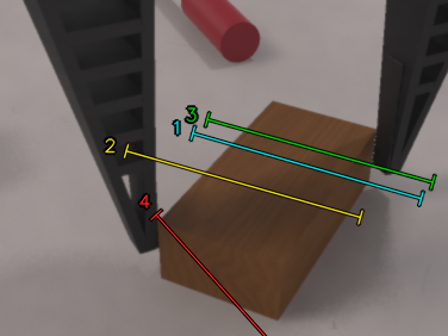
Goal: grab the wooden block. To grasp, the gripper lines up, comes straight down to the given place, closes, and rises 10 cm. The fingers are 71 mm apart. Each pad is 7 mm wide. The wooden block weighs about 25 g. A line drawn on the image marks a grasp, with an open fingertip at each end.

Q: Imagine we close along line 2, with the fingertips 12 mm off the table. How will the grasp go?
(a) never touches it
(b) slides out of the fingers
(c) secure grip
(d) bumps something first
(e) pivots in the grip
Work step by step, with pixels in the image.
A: Open fingertips: [126, 151] and [360, 217]
Way in: clear.
The fingers overlap it by 7 mm from their tips.
Width at the pads: 33 mm
Once gripped, the pads press on it head-on.
Weight: about 25 g
Center of mass: [274, 199], 1 mm horizontally from the middle of where it's gripped
The pads can hold that.
Answer: c
